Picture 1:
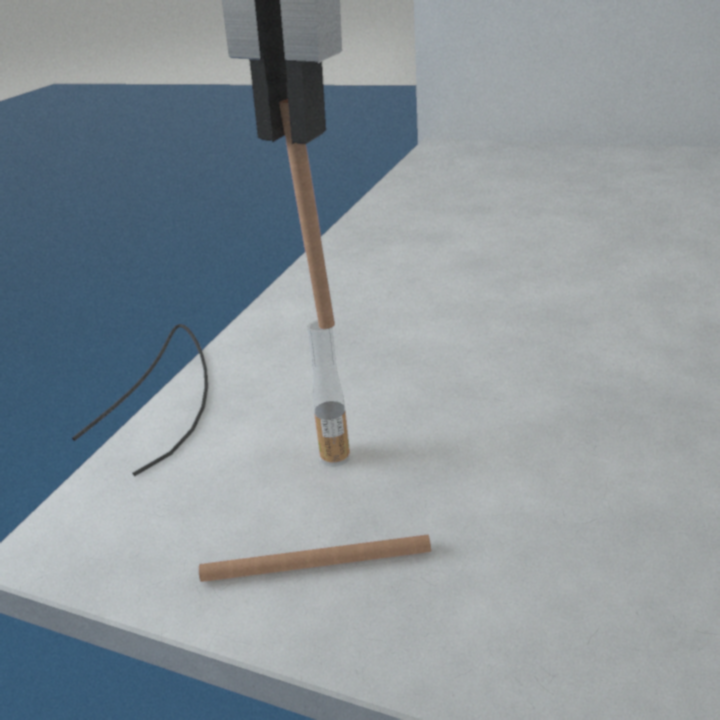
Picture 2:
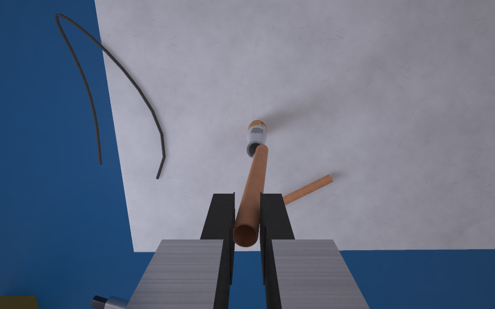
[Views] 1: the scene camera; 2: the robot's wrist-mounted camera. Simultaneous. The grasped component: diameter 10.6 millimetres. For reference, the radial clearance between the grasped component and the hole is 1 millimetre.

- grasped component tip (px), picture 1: (327, 325)
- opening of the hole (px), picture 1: (319, 325)
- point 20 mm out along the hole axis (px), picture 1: (316, 298)
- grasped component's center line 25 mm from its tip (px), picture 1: (321, 290)
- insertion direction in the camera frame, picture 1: [0.07, 0.84, 0.53]
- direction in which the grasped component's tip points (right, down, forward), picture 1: [0.13, 0.85, 0.51]
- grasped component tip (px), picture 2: (262, 150)
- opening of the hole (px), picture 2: (255, 150)
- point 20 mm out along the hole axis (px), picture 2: (255, 156)
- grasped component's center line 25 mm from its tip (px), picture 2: (260, 158)
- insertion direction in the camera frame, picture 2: [0.04, -0.26, 0.97]
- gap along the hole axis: 1 mm
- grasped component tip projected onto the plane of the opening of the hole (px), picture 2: (262, 150)
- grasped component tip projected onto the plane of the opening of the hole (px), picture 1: (327, 326)
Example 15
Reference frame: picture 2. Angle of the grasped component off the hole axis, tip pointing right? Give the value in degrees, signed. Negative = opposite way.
3
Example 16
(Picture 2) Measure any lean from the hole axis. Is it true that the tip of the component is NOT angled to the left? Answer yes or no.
yes
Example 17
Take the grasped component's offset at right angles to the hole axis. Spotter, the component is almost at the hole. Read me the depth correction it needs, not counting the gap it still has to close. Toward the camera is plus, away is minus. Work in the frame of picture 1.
-3 mm
